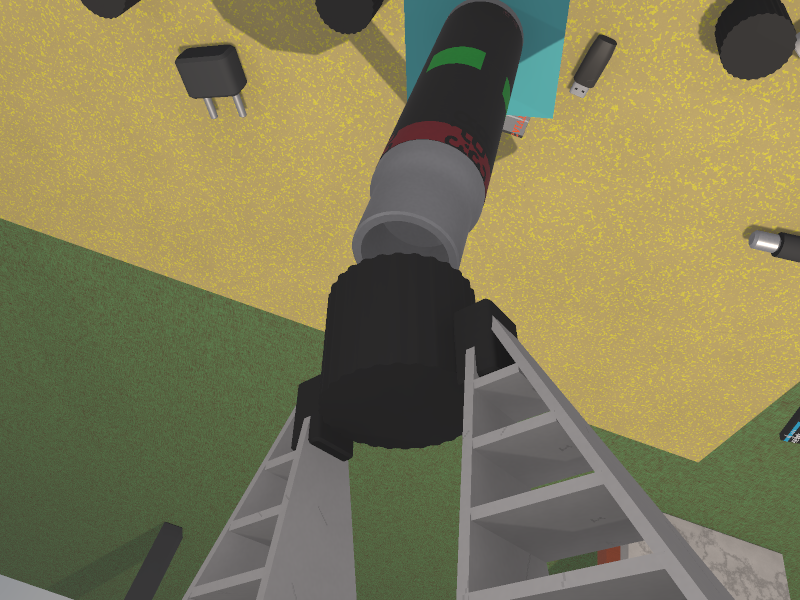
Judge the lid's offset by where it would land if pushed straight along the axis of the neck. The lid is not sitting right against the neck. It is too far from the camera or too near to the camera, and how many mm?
Too far from the camera, by 2.3 mm.

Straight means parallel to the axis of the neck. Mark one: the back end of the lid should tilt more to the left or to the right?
left

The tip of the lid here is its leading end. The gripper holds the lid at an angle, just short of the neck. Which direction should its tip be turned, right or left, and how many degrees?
Right, 14 degrees

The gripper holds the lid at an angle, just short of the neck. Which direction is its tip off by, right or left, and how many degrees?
Left, 14 degrees

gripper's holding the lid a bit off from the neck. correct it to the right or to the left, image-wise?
to the left

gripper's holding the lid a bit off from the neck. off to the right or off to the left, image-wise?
to the right

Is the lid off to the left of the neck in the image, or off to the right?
It's off to the right.
